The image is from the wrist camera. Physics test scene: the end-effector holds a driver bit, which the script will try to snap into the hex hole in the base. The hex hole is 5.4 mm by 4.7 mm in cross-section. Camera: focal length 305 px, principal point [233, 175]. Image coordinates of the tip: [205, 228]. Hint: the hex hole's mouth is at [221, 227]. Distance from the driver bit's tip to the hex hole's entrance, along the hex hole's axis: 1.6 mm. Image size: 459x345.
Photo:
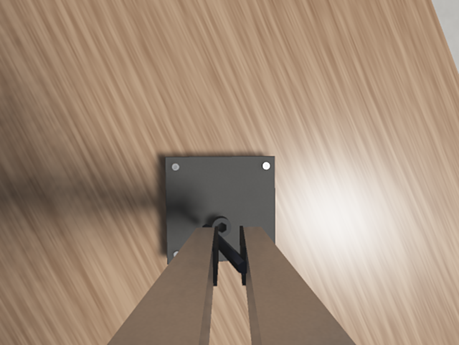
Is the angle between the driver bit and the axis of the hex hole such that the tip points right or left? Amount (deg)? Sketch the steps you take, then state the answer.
Tip at [205, 228]
50 mm back along its center line: [233, 256]
If it were straight, that would be at [212, 258]
The difference has a component of 21.2 px right
At about 2.79 px/mm, that's 21.2 / 2.79 = 7.6 mm
Its tail end leans asin(7.6 / 50) = 9° that way, so its tip points left
Final answer: left, 9 degrees
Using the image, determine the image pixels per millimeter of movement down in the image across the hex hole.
1.9
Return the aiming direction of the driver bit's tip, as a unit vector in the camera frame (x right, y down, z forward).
[-0.29, -0.04, 0.96]
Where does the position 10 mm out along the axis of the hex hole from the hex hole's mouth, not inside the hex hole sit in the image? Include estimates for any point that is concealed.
[223, 231]
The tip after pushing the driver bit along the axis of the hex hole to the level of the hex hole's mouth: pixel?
[205, 227]
